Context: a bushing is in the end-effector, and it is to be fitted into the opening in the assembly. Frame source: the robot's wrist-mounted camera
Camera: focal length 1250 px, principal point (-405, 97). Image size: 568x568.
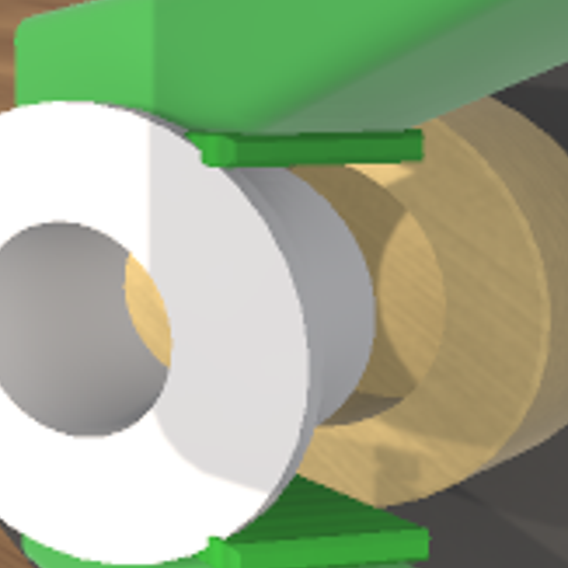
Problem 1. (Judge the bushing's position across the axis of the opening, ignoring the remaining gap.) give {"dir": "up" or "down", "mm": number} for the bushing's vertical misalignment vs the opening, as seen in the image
{"dir": "up", "mm": 1}
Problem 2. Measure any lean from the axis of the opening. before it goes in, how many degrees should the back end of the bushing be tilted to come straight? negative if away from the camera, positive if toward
-2°
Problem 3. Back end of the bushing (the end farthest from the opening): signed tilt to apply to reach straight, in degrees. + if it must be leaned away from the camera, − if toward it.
2°
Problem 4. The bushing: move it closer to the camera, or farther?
Farther
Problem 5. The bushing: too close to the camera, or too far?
Too close
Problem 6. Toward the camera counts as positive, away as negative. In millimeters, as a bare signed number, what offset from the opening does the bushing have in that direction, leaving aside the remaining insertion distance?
2
